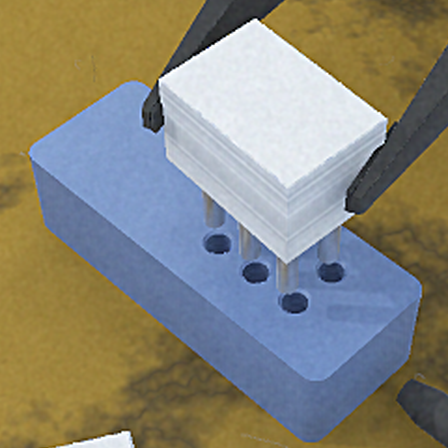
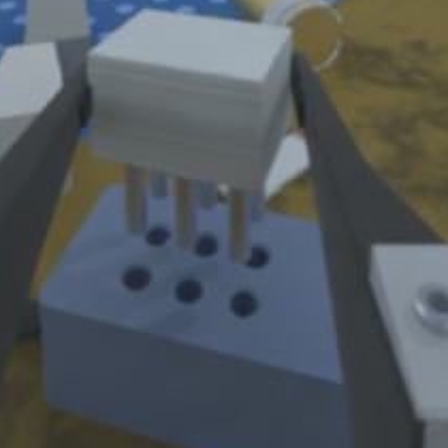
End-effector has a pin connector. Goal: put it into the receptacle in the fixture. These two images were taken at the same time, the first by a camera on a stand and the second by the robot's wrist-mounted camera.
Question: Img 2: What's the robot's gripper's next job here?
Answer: Swing the pin connector's top 2 deg toward the camera, pivoting on its leading end. Turn it 4 deg counterclockwise, as seen from its top. Shift the pin connector 2.4 mm toward the camera. Then push it straight in.
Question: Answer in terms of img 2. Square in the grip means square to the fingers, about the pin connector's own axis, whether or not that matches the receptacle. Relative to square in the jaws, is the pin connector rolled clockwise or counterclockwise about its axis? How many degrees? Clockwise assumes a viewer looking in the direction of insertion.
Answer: clockwise, 19 deg
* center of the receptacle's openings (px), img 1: [274, 255]
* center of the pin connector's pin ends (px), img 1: [270, 237]
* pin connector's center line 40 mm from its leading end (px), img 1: [270, 109]
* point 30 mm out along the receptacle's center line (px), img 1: [276, 164]
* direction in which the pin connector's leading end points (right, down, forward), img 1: [0.04, 0.55, 0.83]
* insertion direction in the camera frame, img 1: [0.03, 0.58, 0.81]
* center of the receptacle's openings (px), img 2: [197, 265]
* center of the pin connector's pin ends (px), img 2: [197, 221]
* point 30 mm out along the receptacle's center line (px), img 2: [196, 145]
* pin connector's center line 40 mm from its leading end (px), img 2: [194, 53]
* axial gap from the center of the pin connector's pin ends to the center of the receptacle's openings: 9.2 mm
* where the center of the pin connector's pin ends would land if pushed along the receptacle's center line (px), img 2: [197, 256]
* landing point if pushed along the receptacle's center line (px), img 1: [270, 263]
